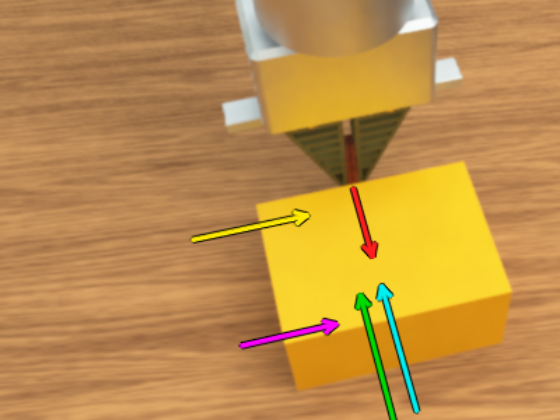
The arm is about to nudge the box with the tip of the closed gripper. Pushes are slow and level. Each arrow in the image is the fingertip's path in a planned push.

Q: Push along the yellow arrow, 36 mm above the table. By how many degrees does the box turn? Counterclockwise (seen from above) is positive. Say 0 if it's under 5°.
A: -17
